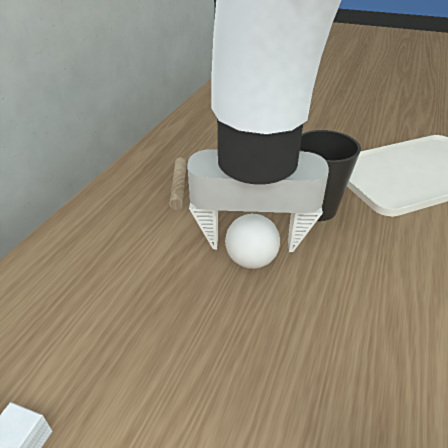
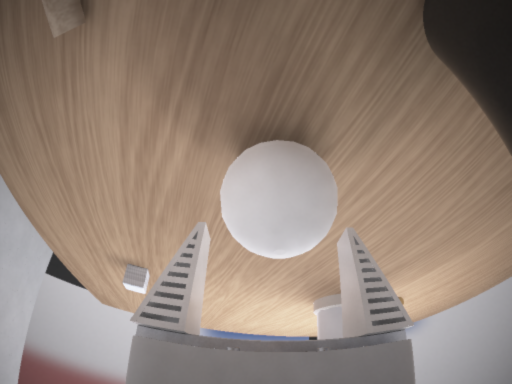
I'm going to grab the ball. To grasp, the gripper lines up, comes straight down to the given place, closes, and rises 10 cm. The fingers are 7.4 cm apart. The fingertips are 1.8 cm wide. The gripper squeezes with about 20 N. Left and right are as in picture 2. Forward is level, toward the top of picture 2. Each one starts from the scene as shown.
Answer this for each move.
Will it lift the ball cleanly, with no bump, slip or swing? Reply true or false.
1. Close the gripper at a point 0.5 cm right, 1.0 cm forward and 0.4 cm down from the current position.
true
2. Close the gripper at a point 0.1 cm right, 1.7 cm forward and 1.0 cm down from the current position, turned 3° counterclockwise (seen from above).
true
